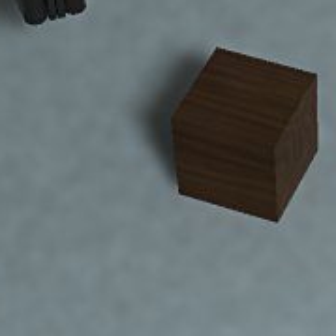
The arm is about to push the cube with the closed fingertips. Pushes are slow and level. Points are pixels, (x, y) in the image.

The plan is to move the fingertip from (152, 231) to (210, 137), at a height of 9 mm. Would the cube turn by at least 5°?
Yes
